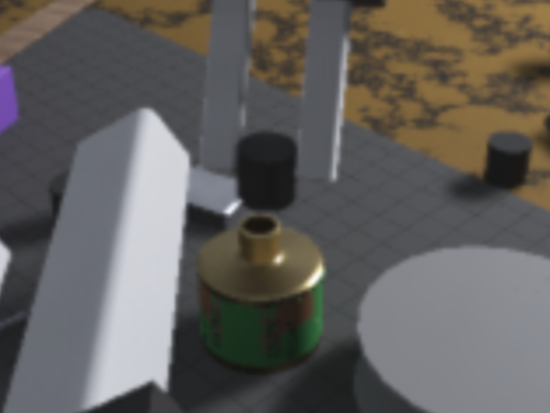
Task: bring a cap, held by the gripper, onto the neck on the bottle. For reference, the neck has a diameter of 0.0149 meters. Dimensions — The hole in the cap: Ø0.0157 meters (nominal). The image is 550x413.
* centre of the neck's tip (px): [259, 225]
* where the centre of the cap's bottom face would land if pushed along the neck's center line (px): [266, 226]
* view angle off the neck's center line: 55°
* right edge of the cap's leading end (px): [295, 196]
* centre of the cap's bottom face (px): [266, 196]
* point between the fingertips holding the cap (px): [266, 175]
